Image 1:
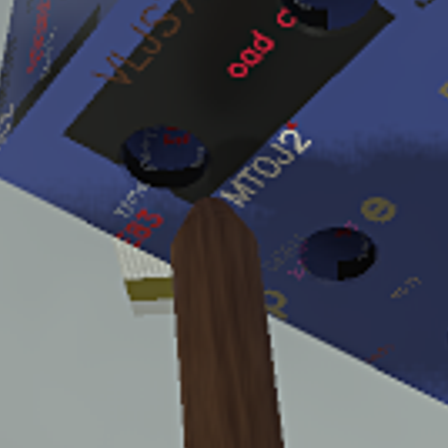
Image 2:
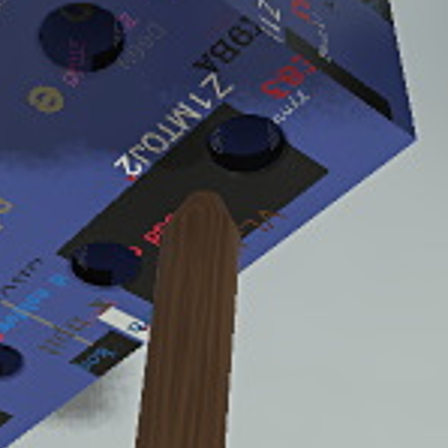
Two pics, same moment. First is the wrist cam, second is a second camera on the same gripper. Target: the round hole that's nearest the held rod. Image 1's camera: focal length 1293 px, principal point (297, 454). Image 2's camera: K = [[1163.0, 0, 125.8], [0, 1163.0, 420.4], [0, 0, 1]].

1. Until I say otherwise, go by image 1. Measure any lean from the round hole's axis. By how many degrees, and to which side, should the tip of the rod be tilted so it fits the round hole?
6° to the right
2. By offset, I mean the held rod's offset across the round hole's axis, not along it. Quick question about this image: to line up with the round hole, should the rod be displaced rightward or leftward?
It should be displaced leftward.
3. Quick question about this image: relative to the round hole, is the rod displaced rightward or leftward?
It's displaced rightward.
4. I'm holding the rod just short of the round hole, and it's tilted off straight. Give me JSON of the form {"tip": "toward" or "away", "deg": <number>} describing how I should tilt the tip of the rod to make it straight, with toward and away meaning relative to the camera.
{"tip": "toward", "deg": 2}
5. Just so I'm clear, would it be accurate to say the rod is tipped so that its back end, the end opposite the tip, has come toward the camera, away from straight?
Yes
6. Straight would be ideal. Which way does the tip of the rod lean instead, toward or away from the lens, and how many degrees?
Away from the lens, 2°
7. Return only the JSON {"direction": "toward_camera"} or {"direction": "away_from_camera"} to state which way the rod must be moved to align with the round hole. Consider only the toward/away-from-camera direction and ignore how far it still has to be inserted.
{"direction": "away_from_camera"}
